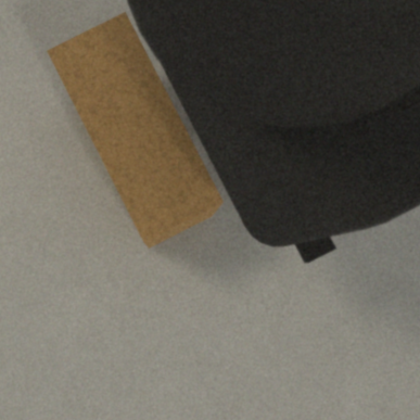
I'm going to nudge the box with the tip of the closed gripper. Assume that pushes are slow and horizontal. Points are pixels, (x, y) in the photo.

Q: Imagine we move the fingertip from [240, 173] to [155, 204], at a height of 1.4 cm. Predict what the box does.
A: It slides, and turns clockwise by about 30° (seen from above).
